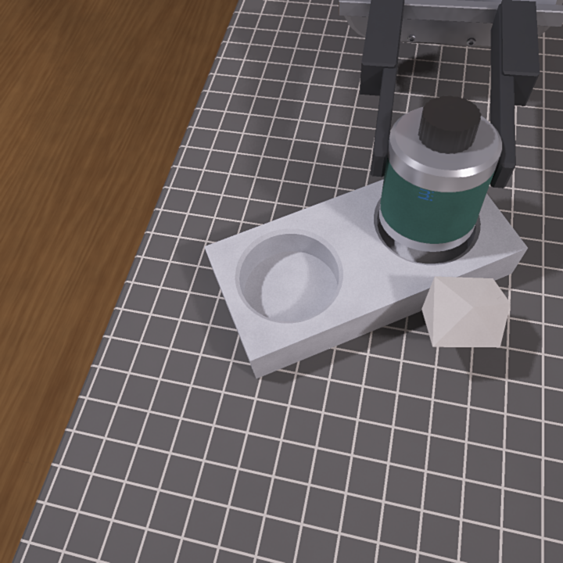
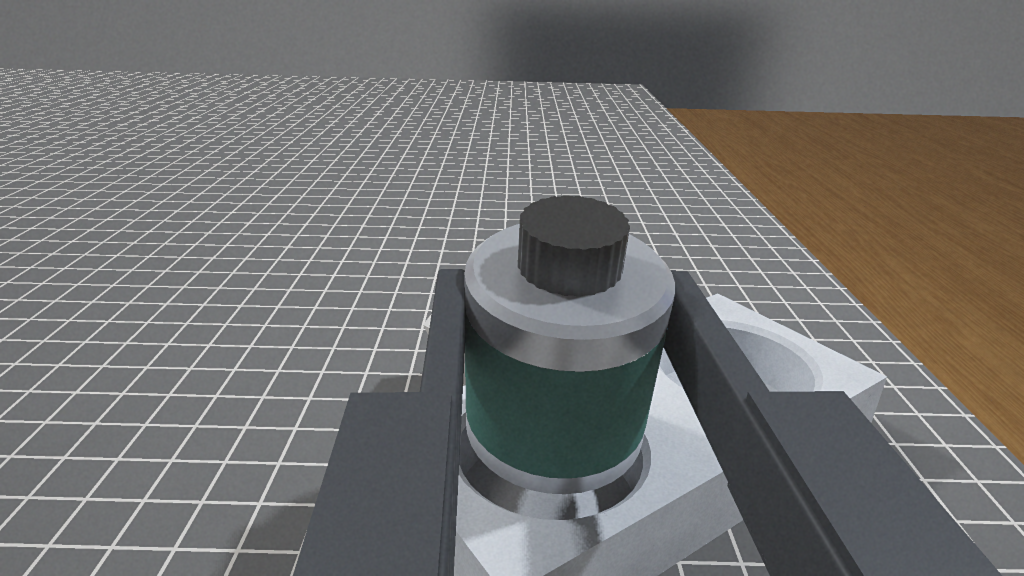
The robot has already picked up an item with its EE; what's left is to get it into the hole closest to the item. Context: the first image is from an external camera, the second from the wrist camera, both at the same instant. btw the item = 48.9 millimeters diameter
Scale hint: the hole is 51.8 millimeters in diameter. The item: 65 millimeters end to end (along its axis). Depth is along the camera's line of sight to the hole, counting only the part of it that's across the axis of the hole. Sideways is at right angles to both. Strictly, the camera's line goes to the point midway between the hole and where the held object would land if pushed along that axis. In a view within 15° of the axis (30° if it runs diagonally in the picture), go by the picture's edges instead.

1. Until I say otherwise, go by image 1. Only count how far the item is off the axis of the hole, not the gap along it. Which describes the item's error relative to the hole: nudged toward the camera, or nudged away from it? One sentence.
It's nudged toward the camera.
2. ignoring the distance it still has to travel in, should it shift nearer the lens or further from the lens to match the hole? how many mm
further from the lens, 2.1 mm
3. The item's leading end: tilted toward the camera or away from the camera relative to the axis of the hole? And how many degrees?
toward, 8°
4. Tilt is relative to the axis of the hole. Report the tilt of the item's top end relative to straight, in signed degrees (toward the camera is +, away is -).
-8°
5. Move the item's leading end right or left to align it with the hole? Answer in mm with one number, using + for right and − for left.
0.6
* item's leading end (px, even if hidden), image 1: (425, 218)
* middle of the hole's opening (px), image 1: (426, 220)
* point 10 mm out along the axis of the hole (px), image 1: (429, 208)
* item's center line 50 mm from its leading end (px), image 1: (444, 141)
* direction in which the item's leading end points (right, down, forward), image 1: [0.05, 0.59, 0.81]
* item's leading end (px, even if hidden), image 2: (553, 425)
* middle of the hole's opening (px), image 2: (550, 443)
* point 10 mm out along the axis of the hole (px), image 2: (552, 414)
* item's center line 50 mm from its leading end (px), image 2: (568, 277)
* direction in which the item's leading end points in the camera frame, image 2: [-0.03, 0.82, 0.57]
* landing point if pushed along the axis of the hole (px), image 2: (552, 438)
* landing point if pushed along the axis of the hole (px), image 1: (424, 222)
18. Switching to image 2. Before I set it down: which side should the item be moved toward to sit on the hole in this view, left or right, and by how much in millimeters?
Left, 0.7 millimeters
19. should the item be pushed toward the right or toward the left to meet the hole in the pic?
toward the left
